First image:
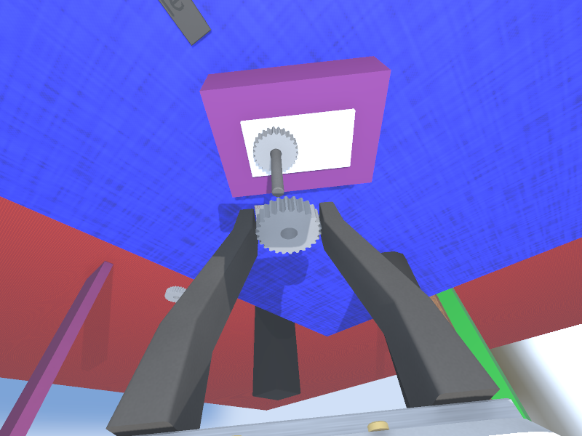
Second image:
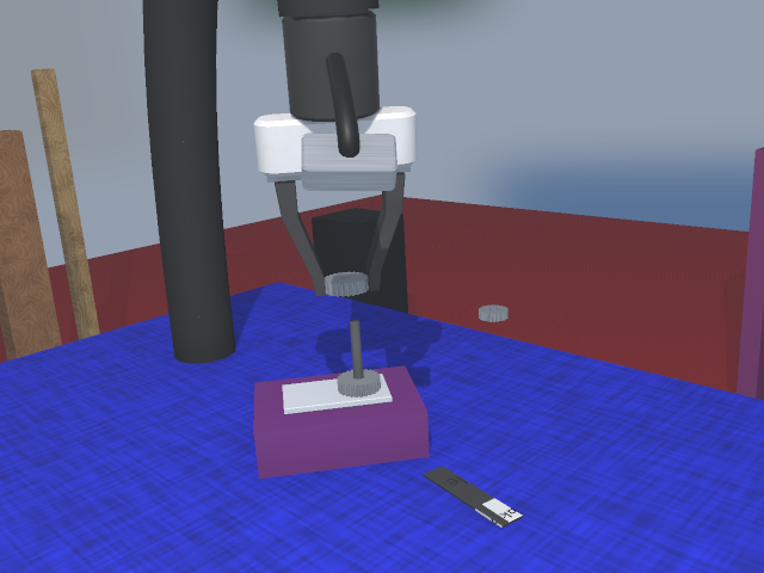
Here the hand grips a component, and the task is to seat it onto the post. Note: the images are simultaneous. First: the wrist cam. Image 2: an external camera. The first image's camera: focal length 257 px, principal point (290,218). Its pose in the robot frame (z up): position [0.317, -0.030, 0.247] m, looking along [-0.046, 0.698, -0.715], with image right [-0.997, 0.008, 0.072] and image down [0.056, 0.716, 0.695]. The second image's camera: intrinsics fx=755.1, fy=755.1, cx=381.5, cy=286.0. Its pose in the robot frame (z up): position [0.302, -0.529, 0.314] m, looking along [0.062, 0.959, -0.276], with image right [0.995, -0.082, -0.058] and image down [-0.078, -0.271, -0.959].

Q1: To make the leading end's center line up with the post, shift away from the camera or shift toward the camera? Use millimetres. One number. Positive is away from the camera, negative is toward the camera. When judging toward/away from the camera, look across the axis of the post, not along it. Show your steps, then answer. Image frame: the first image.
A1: The first image: leading end at (287,220), post at (278,192)
The second image: leading end at (346,290), post at (354,321)
Let g be the gap along the axis, d the offset away from the first image's camera, and s the offset to the right in the first image
s ≈ 4.9 mm
In the first image it looks 16.6 mm out along the axis: 0.62 g + 0.78 d - 0.02 s = 16.6
In the second image it looks 26.6 mm out along the axis: 0.95 g + 0.32 d - 0.02 s = 26.6
Solving: g = 28.5 mm, d = -1.3 mm
Answer: 1.3
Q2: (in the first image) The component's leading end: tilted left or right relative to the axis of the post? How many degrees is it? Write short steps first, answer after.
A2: Leading end at (287,220)
10 mm back along its center line: (288,232)
If it were straight, that would be at (288,232)
The difference has a component of 0.0 px right
At about 1.75 px/mm, that's 0.0 / 1.75 = 0.0 mm
Its rear end leans asin(0.0 / 10) = 0° that way
Answer: 0°
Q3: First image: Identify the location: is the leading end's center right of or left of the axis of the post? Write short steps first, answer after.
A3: Leading end at (287,220), post at (278,192)
Gap along the axis ≈ 28.7 mm
Pushed straight on, it lands at (285,190)
Its miss has a component of 7.2 px right
Scale that way ≈ 1.47 px/mm
Offset = 7.2 / 1.47 = 4.9 mm
Answer: right
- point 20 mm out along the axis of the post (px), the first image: (279,212)
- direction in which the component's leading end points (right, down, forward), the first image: [-0.07, -0.70, 0.71]
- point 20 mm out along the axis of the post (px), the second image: (352,299)
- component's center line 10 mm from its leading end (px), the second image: (345,278)
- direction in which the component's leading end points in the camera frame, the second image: [0.06, 0.96, 0.28]
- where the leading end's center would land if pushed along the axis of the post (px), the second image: (348,322)
